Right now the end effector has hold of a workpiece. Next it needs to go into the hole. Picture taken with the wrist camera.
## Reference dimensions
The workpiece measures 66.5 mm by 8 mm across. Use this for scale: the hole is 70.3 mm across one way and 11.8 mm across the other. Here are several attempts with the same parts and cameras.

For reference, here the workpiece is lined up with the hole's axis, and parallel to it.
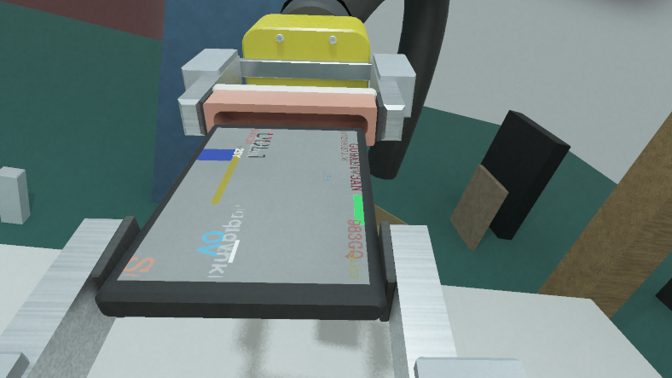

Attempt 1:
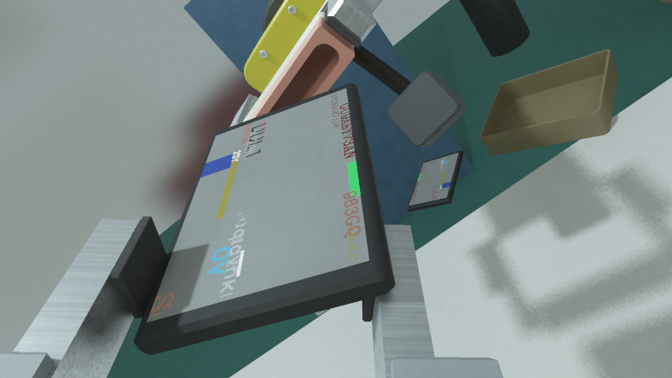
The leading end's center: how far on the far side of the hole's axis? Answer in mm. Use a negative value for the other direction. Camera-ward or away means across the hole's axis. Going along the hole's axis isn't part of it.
-3
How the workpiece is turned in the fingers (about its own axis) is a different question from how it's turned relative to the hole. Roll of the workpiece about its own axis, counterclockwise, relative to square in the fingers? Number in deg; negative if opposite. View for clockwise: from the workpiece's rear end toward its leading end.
+22
